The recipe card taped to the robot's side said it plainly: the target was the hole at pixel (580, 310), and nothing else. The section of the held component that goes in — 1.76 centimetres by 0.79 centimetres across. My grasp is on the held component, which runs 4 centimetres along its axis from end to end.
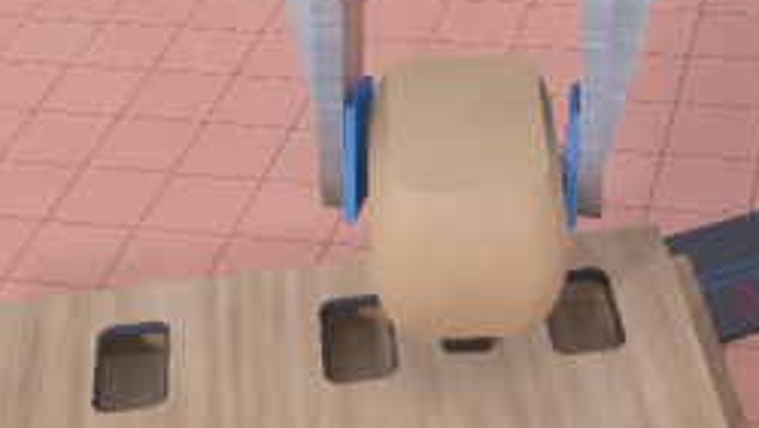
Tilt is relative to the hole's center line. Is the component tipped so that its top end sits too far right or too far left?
right
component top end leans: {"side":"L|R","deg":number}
{"side":"R","deg":4}
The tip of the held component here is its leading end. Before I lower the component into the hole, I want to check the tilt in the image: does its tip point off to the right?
No
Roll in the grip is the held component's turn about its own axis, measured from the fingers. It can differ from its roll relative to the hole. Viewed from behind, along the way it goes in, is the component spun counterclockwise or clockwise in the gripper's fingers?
counterclockwise
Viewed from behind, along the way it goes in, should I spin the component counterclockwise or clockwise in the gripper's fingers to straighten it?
clockwise
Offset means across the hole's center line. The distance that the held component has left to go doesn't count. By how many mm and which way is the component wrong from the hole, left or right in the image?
18 mm left
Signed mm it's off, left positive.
18 mm
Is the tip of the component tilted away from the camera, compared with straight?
Yes
